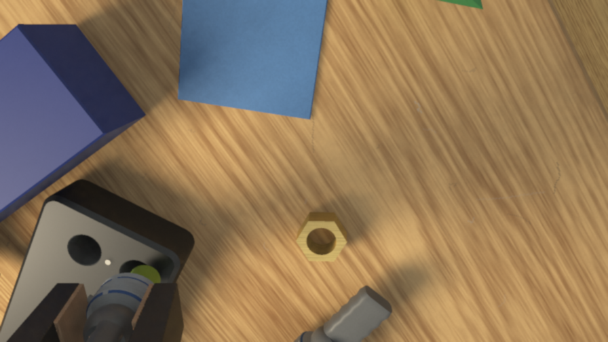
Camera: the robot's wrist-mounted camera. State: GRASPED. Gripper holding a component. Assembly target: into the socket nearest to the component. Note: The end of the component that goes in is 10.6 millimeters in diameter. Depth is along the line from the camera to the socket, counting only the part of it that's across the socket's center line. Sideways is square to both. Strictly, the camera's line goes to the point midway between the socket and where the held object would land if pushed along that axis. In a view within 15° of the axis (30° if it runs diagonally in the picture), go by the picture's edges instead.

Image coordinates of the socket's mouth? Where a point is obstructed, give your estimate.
(136, 275)

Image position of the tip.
(145, 277)

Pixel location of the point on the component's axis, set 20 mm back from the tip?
(123, 312)

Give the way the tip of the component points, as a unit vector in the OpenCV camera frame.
[0.00, -0.30, 0.95]

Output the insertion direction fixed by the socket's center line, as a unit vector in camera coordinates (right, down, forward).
[0.07, -0.31, 0.95]

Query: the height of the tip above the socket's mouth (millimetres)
2.7

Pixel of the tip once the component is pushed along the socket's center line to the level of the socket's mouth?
(148, 273)

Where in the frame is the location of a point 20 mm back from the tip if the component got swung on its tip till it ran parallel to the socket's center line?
(119, 312)

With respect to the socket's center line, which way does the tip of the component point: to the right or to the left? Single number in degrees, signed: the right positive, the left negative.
-3

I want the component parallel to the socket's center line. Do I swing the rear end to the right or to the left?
Left

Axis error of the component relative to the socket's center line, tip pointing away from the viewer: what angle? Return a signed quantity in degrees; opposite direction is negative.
3

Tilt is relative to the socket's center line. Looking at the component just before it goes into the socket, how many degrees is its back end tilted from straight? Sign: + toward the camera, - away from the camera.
+3°

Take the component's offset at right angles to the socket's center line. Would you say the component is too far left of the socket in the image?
No

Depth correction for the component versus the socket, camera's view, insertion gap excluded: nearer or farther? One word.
farther

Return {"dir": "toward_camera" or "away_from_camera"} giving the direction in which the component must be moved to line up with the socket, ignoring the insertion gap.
{"dir": "away_from_camera"}
